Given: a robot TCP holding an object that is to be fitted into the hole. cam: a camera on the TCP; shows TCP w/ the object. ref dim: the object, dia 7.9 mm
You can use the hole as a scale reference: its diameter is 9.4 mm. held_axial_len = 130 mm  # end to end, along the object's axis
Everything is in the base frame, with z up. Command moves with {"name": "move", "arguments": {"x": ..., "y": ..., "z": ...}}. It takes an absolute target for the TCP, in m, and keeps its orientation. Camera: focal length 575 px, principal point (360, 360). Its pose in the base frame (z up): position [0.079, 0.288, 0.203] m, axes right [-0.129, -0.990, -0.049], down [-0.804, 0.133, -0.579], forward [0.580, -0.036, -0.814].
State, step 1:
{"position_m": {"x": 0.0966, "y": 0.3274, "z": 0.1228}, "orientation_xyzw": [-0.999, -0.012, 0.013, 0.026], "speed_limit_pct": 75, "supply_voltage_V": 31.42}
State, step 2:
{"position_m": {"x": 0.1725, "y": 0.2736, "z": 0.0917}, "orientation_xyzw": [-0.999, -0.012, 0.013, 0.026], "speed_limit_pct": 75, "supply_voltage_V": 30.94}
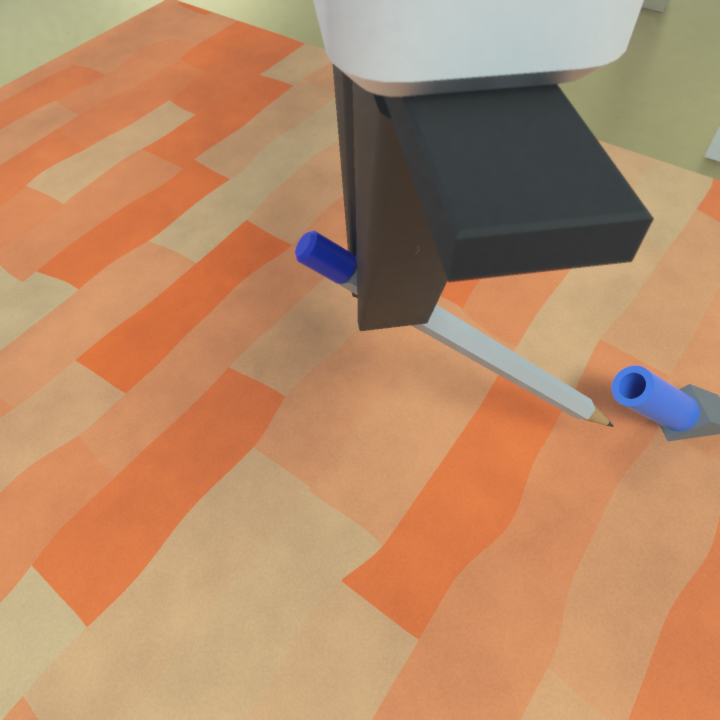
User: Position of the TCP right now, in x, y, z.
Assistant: {"x": 0.1725, "y": 0.2736, "z": 0.0917}

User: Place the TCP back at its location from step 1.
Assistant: {"name": "move", "arguments": {"x": 0.0966, "y": 0.3274, "z": 0.1228}}
